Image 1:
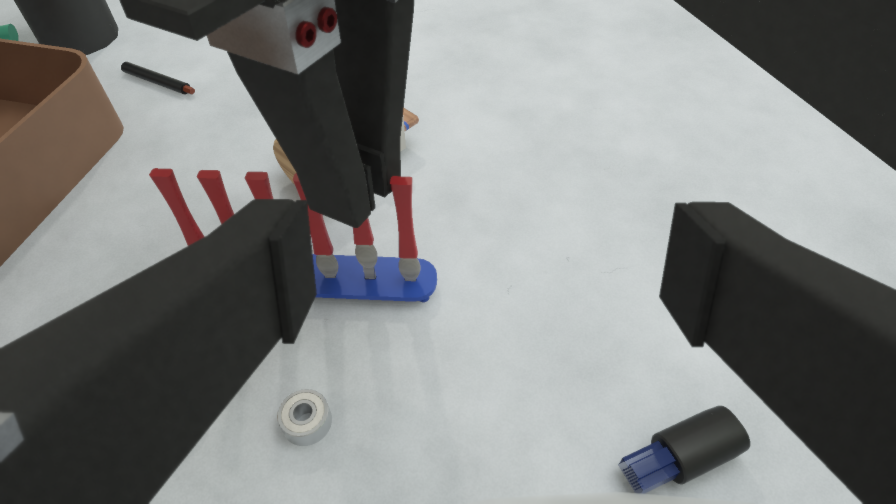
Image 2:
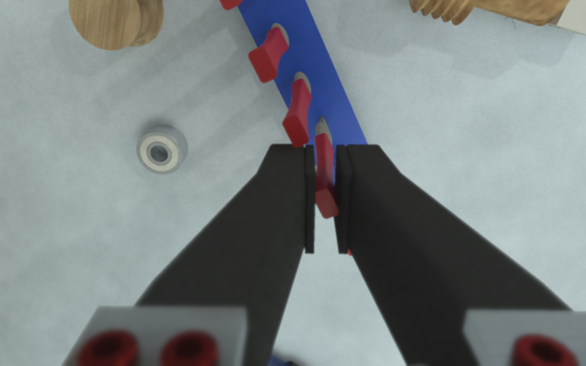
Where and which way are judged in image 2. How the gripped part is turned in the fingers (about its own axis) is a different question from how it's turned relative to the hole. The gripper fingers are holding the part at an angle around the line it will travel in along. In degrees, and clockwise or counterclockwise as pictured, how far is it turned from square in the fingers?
26 degrees, counterclockwise

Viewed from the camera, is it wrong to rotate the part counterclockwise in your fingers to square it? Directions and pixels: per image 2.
Yes
